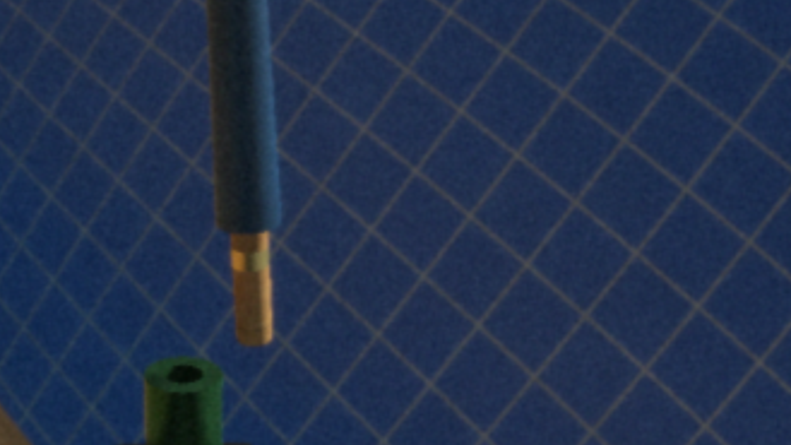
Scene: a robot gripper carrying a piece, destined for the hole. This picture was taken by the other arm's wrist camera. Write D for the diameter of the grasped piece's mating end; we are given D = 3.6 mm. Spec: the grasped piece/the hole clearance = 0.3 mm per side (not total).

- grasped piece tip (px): (254, 338)
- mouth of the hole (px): (183, 373)
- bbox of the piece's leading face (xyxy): [236, 329, 272, 347]
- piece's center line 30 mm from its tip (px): (238, 47)
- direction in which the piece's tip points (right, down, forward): [0.06, 0.83, 0.55]
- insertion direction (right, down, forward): [-0.01, 0.87, 0.49]
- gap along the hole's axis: 3.5 mm
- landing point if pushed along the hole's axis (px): (253, 369)
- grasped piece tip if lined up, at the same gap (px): (183, 342)

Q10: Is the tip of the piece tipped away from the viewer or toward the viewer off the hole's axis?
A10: away

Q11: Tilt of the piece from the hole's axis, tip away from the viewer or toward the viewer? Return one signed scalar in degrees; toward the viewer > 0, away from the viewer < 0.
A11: -4

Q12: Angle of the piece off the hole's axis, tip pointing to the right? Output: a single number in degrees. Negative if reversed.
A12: 4

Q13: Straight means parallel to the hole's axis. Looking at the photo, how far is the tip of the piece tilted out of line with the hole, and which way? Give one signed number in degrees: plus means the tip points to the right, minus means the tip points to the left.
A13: 4°

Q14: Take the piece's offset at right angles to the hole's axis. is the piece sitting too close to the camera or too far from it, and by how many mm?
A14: too far from the camera, 1.3 mm

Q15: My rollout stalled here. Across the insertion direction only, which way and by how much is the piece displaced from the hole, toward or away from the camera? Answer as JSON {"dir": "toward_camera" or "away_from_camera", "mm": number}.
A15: {"dir": "away_from_camera", "mm": 1.3}

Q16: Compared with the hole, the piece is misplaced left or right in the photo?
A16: Right
